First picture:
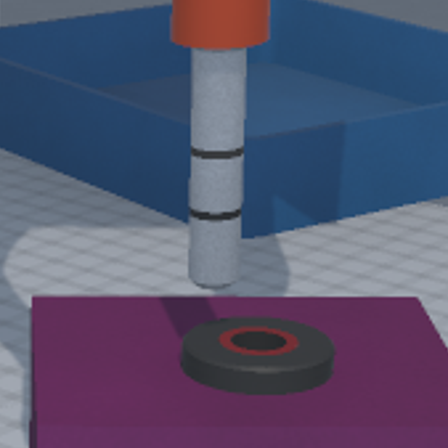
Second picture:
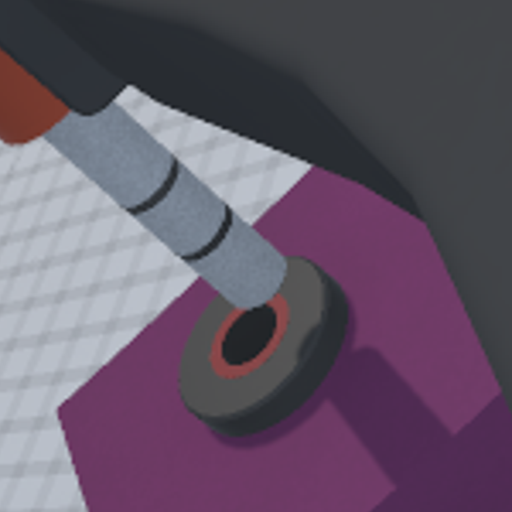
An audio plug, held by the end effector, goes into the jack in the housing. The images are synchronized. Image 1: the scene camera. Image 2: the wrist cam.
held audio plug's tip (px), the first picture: (213,283)
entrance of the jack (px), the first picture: (258,341)
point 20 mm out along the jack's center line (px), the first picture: (269,182)
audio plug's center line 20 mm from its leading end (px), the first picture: (217,123)
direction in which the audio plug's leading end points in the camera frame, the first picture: [0.03, 0.88, 0.47]
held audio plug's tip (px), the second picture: (264,286)
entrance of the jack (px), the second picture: (249,335)
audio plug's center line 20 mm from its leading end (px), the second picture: (125,161)
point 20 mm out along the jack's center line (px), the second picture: (111,224)
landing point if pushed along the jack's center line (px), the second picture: (303,318)
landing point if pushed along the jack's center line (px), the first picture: (210,329)
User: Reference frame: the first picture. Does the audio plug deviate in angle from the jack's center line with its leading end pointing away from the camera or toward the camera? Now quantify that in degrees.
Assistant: 0°
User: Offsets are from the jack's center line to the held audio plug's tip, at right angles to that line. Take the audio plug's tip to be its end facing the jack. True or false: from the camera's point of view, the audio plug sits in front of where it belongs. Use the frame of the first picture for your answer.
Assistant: False
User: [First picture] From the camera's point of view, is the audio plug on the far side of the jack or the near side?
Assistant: The far side
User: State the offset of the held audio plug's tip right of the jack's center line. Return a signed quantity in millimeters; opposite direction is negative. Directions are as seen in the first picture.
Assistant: -6.0
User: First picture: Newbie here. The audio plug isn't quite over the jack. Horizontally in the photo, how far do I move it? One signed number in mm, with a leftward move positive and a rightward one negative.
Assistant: -6.0 mm
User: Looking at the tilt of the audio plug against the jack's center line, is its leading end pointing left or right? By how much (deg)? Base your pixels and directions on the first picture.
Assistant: 2° right
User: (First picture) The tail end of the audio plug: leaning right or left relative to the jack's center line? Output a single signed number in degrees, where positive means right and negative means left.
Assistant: -2
